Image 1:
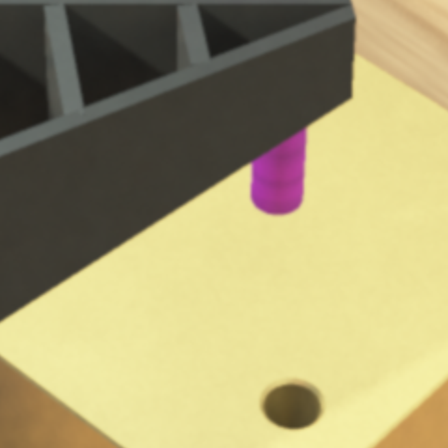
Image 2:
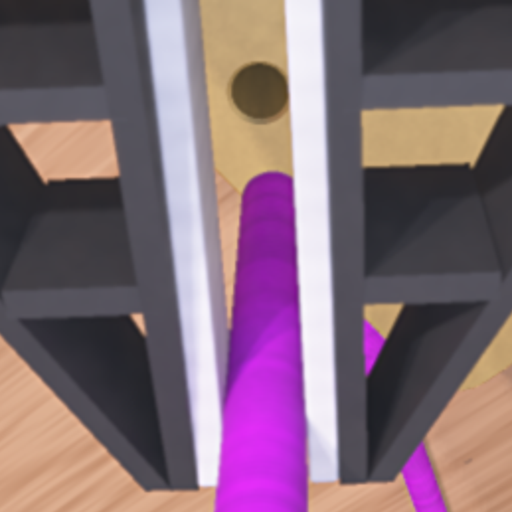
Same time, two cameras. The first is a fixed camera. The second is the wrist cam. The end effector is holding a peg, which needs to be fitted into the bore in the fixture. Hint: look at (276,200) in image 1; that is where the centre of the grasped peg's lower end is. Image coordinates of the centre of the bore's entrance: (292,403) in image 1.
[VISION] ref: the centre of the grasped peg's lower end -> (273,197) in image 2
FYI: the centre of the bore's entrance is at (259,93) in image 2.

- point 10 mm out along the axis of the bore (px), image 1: (295,341)
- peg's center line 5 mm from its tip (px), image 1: (278,165)
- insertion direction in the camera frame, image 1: [0.03, 0.76, 0.65]
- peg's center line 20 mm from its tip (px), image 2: (268,324)
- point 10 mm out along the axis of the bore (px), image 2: (257,131)
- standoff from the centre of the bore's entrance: 29.3 mm
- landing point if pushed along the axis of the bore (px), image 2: (278,71)
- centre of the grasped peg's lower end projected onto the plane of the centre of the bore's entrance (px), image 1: (267,391)
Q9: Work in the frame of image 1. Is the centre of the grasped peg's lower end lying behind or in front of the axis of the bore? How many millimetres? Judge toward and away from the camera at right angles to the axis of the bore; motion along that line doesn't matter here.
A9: behind, 1.4 mm
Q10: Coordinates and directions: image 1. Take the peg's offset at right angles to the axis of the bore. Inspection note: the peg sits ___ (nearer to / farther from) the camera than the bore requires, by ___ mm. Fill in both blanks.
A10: Farther from, 1.4 mm
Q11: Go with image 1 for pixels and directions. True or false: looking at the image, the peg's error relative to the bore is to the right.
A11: False
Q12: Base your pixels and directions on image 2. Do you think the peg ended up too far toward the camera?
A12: Yes
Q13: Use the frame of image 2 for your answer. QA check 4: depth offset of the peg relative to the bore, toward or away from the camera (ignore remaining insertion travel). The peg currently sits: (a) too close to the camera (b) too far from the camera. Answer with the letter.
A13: a
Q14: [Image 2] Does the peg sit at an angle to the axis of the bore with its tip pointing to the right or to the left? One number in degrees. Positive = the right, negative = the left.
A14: 0
